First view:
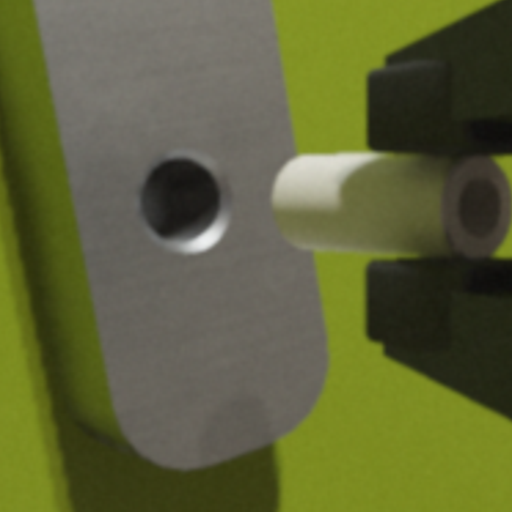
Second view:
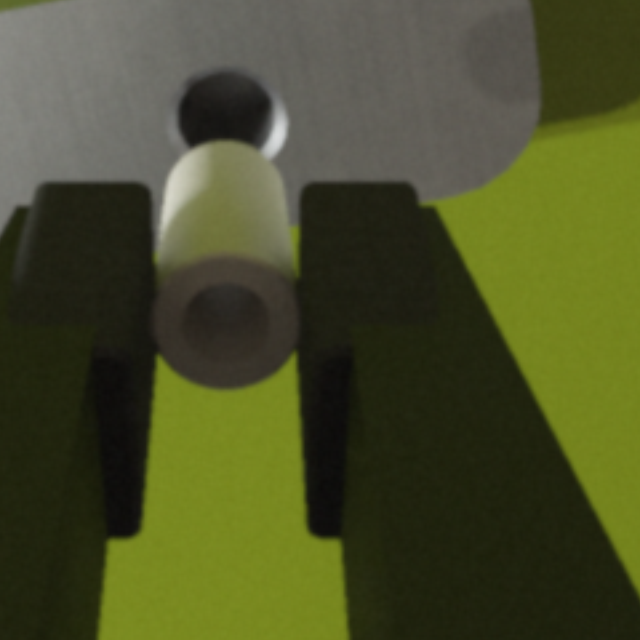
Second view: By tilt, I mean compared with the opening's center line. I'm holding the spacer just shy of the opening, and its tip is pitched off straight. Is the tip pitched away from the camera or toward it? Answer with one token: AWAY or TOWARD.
AWAY
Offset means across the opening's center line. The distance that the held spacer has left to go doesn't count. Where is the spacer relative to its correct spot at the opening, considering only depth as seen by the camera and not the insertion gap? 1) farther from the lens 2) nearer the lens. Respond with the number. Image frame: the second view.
2
